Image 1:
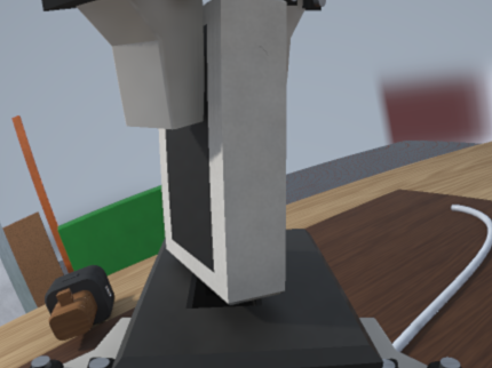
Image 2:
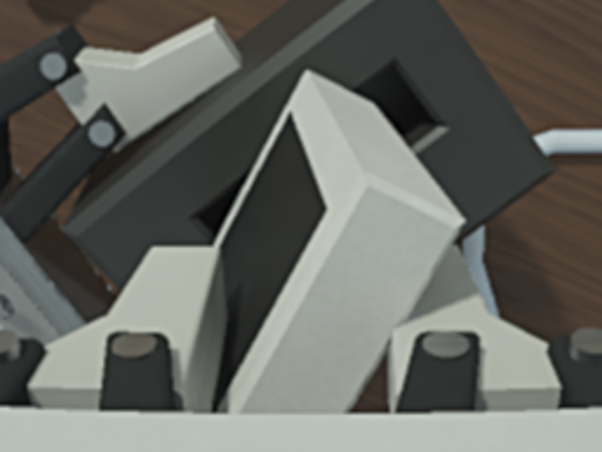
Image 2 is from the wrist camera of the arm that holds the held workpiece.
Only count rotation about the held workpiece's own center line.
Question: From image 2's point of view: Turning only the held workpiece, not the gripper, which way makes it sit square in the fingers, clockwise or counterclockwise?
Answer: counterclockwise
